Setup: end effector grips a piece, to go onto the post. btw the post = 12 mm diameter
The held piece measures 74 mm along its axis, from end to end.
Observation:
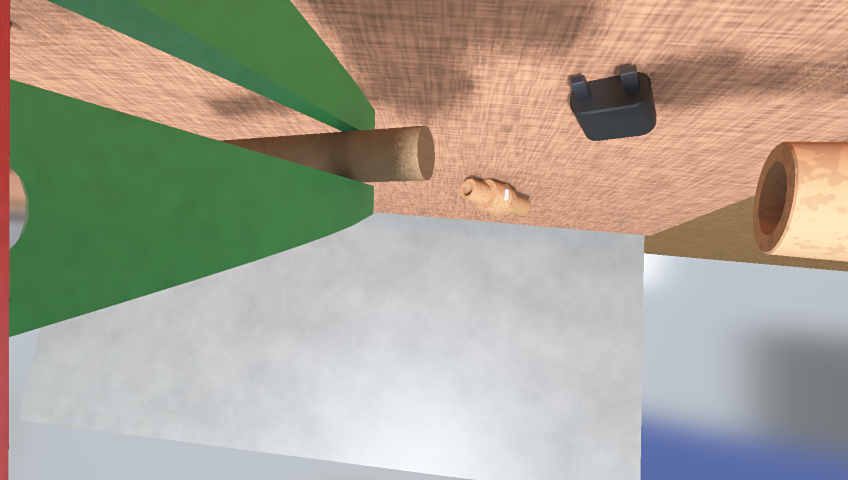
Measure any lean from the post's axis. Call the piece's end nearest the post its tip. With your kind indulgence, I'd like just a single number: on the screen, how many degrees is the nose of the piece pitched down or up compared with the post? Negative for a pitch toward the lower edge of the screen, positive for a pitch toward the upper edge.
+4°
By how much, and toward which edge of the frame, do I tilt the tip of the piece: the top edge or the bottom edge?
4° toward the bottom edge
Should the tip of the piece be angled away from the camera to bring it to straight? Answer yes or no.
no
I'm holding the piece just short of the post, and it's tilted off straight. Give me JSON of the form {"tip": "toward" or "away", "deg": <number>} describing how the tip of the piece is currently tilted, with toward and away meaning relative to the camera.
{"tip": "away", "deg": 4}
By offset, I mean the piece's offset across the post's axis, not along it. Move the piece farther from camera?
Yes
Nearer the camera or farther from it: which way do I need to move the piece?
Farther from it.
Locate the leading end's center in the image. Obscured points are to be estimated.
[771, 198]
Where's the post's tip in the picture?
[426, 153]
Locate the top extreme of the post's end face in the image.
[425, 125]
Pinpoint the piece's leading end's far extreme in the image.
[754, 196]
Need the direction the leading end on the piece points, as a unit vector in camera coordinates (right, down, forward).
[-0.92, -0.10, 0.38]
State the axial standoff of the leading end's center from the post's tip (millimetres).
62 mm
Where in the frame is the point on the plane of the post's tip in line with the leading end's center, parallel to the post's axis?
[421, 202]
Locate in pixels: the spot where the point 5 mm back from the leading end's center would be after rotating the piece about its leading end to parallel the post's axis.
[808, 198]
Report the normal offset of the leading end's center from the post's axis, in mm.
11 mm
